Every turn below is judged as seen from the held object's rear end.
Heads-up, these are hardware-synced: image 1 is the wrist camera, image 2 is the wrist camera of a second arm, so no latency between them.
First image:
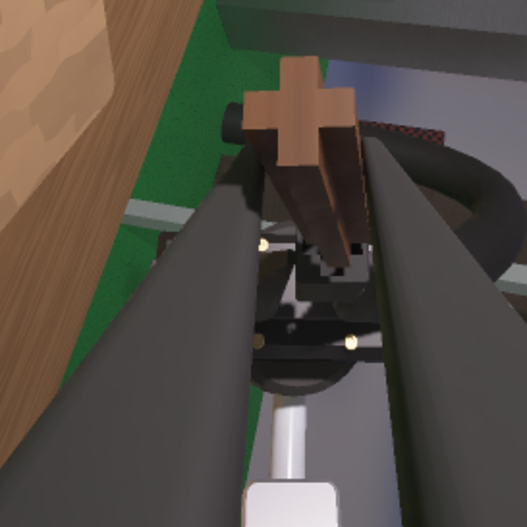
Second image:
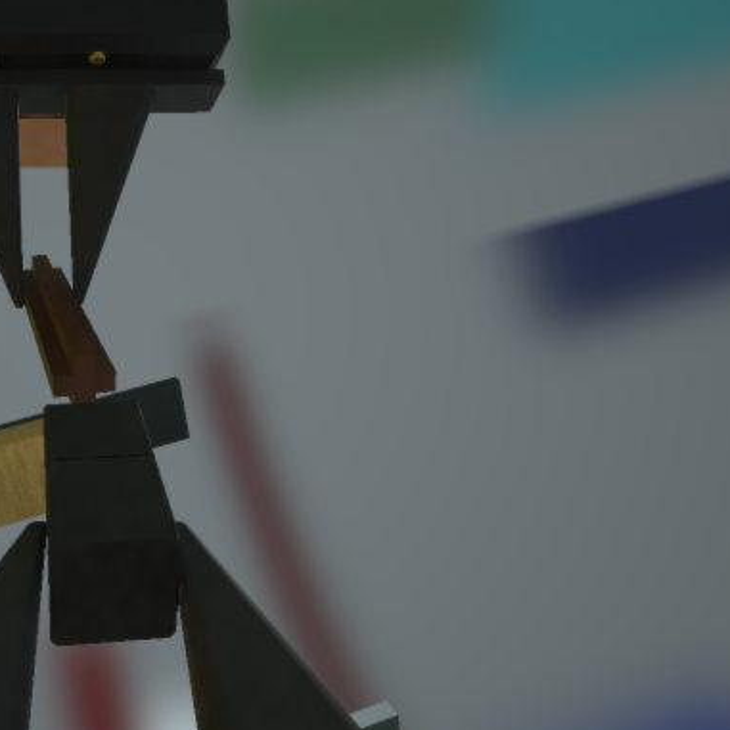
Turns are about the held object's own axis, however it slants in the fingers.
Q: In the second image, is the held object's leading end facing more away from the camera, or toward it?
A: Toward
